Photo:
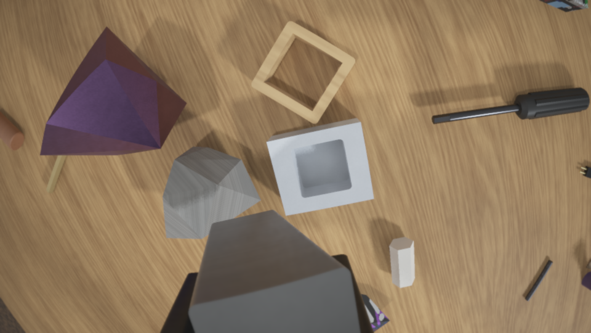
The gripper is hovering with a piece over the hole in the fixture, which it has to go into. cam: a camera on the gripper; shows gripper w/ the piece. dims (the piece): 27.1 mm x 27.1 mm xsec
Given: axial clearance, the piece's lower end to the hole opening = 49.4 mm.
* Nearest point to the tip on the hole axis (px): (322, 207)
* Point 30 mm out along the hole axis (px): (322, 189)
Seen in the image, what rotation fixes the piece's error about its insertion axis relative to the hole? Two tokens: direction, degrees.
anticlockwise 2
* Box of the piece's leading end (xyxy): [210, 208, 289, 285]
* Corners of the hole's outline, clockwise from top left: (290, 149), (342, 138), (352, 188), (302, 198)
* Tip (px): (250, 248)
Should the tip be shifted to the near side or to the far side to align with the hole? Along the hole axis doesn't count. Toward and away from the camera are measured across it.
Near side
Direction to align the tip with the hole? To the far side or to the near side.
Near side
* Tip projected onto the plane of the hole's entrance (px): (269, 201)
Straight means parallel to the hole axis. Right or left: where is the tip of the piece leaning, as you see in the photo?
left
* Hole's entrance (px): (321, 169)
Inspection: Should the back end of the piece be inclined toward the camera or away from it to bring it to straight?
The back end should be inclined 20° away from the camera.
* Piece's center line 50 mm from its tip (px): (266, 296)
